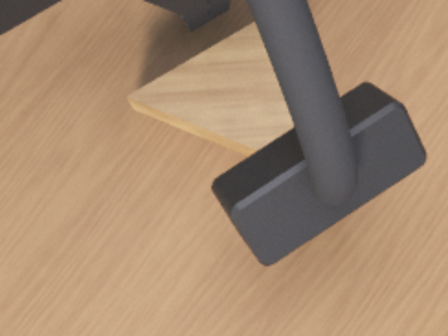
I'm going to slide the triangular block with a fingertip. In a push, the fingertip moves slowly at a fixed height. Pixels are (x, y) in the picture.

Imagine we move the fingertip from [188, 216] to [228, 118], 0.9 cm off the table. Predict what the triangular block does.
It slides along with almost no turn.
